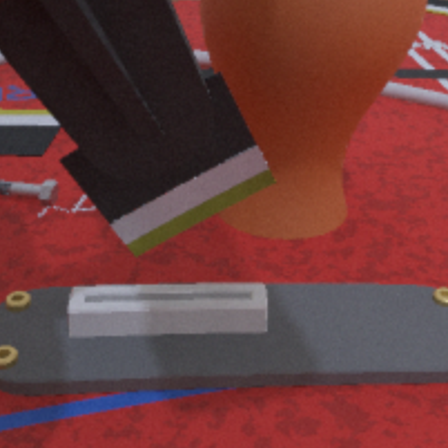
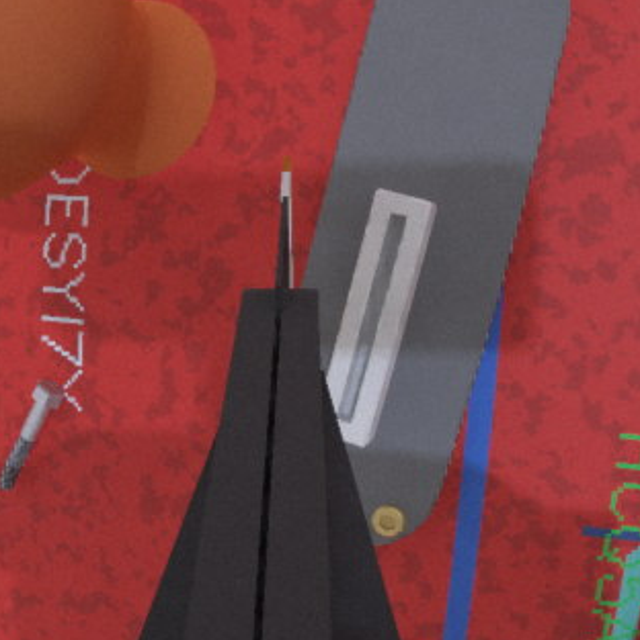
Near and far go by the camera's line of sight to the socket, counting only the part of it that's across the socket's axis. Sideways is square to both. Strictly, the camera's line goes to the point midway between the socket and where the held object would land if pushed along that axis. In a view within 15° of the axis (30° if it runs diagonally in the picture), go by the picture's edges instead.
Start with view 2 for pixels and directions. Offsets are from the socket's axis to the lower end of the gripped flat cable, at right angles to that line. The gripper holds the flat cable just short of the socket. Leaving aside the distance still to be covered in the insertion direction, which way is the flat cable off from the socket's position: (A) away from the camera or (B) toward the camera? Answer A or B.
A

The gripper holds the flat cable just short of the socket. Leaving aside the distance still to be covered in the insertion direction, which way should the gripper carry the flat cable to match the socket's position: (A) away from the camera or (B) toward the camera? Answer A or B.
B

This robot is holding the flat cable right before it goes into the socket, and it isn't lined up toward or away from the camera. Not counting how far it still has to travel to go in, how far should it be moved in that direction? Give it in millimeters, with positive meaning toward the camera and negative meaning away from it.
+6.6 mm

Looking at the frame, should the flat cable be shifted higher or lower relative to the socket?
Lower

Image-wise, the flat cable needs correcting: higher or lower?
Lower

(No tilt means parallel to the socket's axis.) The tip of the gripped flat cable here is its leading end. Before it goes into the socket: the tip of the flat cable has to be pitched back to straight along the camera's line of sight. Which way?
Toward the lens

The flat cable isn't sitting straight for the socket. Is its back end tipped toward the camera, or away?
Toward

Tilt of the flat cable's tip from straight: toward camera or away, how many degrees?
Away, 12°

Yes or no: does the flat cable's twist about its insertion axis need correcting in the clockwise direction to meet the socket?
Yes

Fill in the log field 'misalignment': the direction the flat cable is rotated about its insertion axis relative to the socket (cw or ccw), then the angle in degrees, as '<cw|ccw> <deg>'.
ccw 10

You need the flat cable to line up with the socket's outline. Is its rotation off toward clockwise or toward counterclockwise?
It's off toward counterclockwise.

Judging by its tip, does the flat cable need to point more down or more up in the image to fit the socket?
down
